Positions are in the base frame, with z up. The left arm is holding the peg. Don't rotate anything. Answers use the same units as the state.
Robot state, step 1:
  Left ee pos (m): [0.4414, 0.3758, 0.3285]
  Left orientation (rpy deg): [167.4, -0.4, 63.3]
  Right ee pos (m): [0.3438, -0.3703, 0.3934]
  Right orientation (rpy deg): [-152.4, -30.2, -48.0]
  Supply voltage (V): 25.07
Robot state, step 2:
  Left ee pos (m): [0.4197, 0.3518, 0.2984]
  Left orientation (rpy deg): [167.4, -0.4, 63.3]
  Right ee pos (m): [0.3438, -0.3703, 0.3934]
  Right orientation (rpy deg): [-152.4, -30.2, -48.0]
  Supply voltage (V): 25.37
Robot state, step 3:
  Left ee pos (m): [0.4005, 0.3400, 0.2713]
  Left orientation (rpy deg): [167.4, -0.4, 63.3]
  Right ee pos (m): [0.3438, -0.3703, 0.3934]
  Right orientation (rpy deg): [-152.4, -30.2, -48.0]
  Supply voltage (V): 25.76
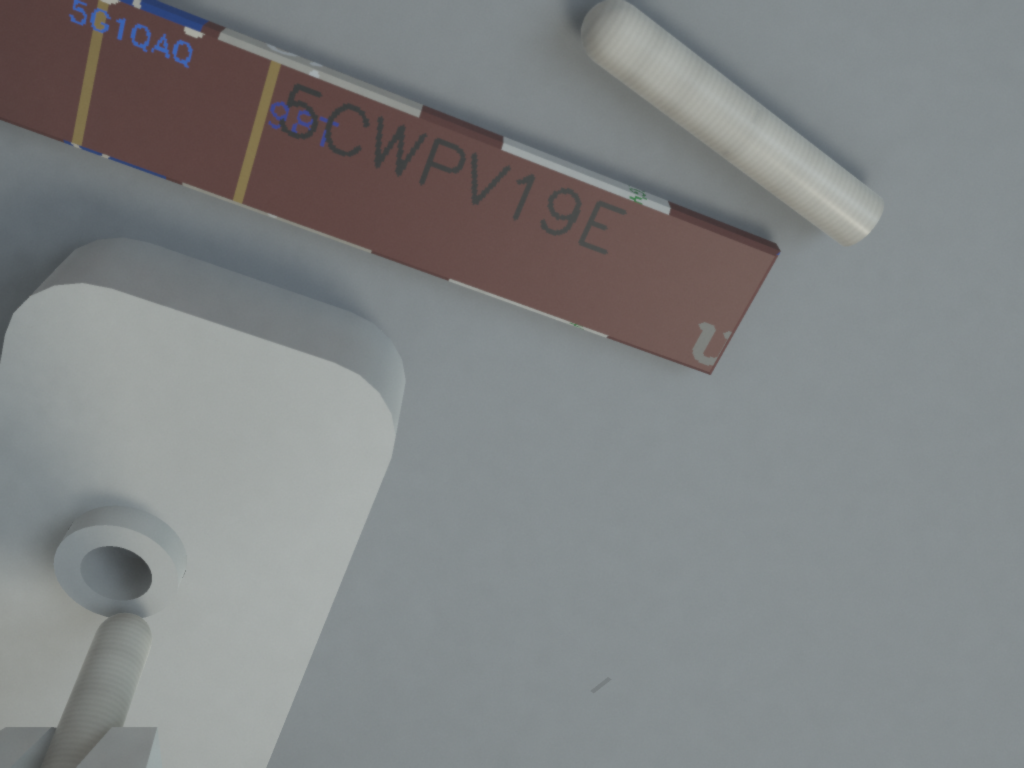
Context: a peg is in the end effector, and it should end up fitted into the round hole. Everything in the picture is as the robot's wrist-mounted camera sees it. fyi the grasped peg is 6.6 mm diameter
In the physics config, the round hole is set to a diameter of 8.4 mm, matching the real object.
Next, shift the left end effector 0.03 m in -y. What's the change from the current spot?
[0.0000, -0.0300, 0.0000]

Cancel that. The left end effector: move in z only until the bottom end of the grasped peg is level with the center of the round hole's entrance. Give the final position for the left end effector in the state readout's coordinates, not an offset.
[0.4005, 0.3400, 0.2711]
